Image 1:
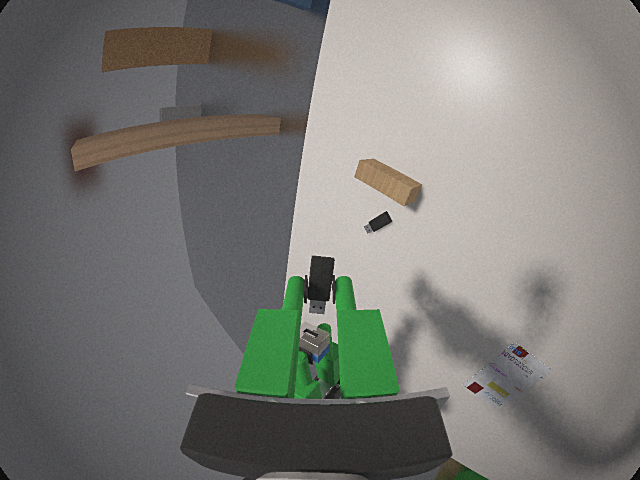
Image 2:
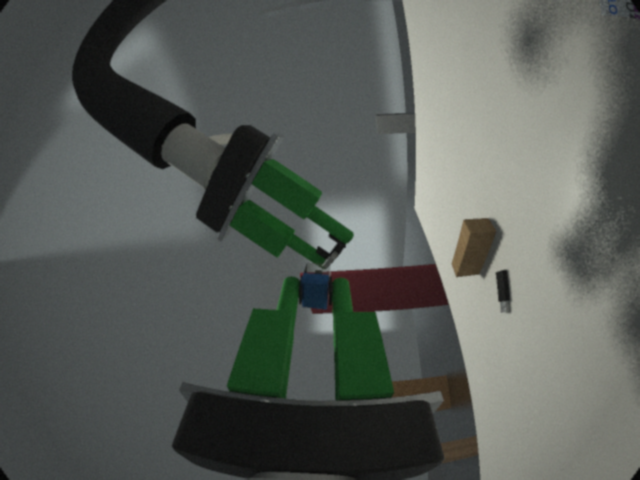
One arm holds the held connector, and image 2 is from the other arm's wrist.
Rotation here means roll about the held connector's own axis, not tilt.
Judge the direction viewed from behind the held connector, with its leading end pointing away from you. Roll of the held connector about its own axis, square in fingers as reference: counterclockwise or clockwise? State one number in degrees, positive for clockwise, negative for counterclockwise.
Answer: -1
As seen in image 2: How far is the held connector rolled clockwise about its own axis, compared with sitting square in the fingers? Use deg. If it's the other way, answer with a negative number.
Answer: 1
